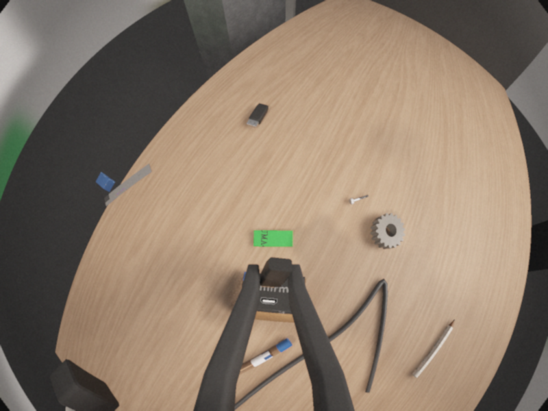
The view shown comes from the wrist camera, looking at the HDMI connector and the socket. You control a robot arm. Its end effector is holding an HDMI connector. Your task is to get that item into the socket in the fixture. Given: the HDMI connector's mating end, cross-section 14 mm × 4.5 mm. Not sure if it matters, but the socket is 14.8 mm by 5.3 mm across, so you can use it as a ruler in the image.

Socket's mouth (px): (268, 301)
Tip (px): (267, 284)
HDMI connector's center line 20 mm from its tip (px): (273, 275)
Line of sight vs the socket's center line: 16.2°
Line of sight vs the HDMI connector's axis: 22.7°
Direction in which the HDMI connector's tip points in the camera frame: [-0.23, 0.65, 0.73]
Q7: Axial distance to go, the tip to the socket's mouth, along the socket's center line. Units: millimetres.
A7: Hard to tell at this size: about 25 to 46 mm. A closer look would settle it.
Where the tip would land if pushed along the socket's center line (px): (268, 299)
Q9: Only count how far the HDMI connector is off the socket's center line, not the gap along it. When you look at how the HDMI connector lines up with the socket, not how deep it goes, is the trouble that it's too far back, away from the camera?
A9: Yes
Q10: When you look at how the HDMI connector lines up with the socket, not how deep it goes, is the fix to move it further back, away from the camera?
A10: No
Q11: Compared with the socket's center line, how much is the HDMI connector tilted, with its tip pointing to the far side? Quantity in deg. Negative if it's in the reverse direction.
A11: +1.1
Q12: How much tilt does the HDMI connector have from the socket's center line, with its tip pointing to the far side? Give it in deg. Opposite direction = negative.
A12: +1.1
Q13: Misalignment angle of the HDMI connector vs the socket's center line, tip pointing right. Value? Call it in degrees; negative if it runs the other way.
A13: -11.8
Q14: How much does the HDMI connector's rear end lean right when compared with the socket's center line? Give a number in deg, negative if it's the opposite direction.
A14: +11.8
